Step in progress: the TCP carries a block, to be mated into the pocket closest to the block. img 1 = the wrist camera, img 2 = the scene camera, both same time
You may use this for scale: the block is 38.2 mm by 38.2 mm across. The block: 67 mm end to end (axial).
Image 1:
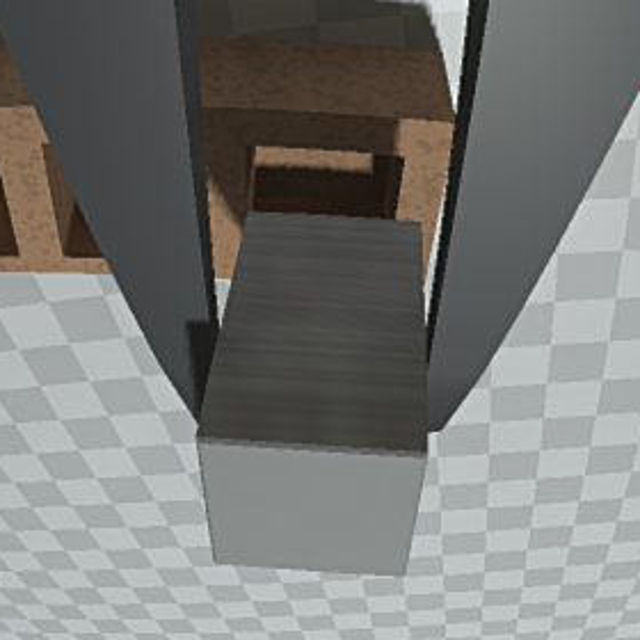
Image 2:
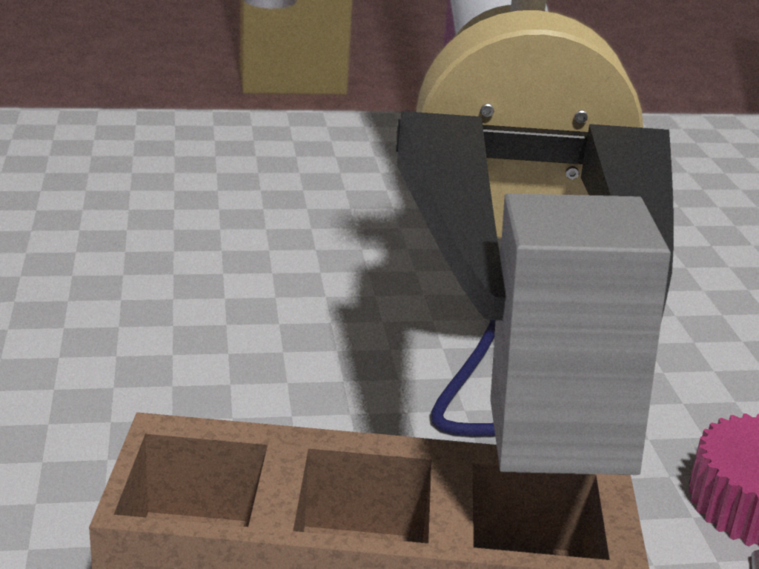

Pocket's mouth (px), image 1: [320, 212]
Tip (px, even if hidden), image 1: [332, 281]
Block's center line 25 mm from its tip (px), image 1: [325, 354]
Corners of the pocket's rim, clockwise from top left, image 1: [245, 146], [405, 156], [387, 272], [245, 264]
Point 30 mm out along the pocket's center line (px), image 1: [317, 291]
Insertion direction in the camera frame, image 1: [0.02, -0.80, 0.60]
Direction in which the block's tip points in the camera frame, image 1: [0.07, -0.75, 0.66]
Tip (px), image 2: [561, 437]
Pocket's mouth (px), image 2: [537, 509]
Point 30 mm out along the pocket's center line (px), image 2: [551, 428]
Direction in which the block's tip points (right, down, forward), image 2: [-0.02, 0.91, 0.42]
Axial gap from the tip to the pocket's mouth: 26.7 mm
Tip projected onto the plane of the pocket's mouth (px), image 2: [548, 509]
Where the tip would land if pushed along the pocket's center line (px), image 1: [333, 211]
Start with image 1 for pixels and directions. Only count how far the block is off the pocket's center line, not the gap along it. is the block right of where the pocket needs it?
yes
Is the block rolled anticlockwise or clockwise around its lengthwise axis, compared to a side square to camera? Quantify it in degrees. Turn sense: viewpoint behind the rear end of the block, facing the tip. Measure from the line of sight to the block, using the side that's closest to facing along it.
3° anticlockwise
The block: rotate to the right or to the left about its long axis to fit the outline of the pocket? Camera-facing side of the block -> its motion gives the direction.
Right
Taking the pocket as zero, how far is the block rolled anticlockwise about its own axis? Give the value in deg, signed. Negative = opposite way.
3
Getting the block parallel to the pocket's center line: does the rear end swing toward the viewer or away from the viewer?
Away
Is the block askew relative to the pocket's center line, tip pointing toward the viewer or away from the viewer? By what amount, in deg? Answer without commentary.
4° away
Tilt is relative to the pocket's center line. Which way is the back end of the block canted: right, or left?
It's canted left.
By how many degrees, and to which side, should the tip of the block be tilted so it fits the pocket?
3° to the left
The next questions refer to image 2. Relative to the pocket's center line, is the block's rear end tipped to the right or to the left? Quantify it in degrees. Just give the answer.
3° left
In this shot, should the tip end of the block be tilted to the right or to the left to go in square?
It should be tilted to the left.
